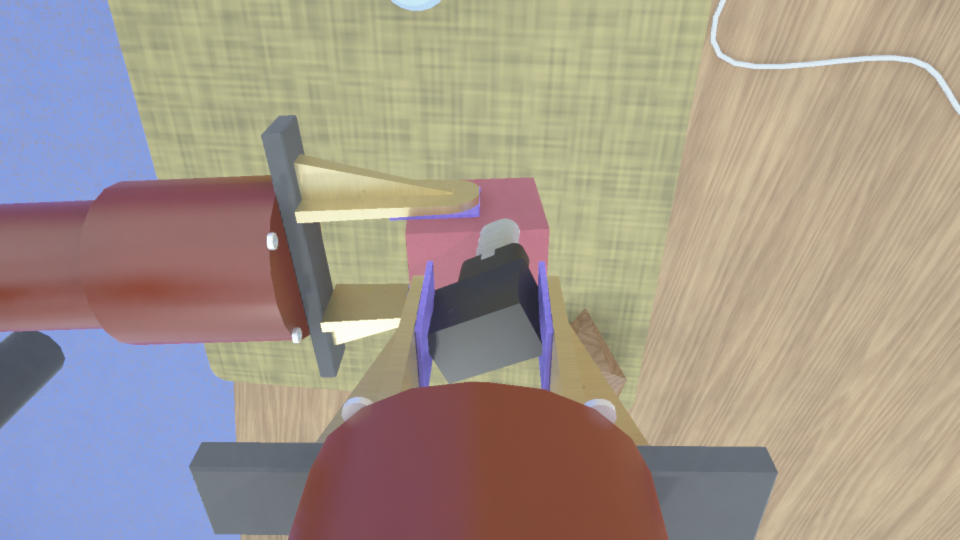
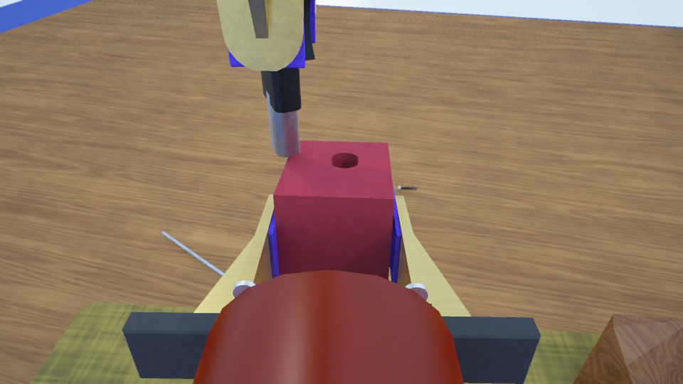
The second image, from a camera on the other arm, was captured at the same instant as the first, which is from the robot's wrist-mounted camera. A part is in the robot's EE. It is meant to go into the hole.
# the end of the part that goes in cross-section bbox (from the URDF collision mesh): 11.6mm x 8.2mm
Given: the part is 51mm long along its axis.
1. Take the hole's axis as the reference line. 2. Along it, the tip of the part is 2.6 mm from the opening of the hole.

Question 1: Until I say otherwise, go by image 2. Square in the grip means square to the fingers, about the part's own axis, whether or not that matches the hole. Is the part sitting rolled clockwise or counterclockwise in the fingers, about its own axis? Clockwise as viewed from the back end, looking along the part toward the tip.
Counterclockwise
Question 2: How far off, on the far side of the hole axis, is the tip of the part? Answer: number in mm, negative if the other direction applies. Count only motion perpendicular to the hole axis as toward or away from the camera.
4.1
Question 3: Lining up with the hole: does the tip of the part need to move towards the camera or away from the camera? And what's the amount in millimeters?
Towards, 4.1 mm
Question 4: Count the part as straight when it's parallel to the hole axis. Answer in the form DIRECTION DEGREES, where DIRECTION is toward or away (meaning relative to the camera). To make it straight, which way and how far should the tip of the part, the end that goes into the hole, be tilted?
toward 8.6
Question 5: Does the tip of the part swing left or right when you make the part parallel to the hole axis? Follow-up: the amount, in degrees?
Left, 1.0°
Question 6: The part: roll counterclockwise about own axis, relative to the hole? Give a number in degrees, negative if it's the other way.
25.4
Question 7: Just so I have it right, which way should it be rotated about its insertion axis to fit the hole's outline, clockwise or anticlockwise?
Clockwise
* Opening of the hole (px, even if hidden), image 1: [492, 285]
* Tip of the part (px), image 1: [500, 232]
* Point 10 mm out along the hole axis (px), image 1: [495, 304]
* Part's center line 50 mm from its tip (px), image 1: [483, 342]
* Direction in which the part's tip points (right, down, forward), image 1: [0.10, -0.52, 0.85]
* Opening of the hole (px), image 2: [344, 160]
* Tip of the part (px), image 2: [285, 148]
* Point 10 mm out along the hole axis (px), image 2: [345, 130]
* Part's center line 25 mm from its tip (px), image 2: [279, 75]
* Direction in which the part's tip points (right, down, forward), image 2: [0.00, 0.80, 0.60]
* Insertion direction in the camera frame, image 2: [-0.01, 0.88, 0.47]
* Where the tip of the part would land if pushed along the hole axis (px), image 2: [286, 156]
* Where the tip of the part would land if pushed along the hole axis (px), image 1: [499, 228]
